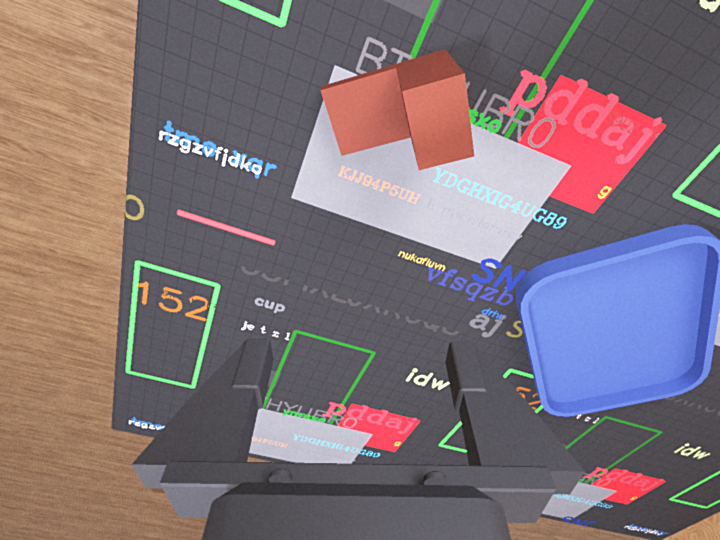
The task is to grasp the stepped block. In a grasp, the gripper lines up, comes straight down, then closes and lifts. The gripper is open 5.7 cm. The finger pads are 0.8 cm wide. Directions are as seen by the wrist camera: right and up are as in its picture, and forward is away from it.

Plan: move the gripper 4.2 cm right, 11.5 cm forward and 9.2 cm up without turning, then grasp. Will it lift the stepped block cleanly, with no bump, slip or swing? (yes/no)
no

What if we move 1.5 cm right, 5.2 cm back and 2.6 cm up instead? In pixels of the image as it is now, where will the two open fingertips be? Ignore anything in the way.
[292, 270] and [574, 274]

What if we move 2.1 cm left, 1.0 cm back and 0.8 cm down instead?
[194, 383] and [382, 386]
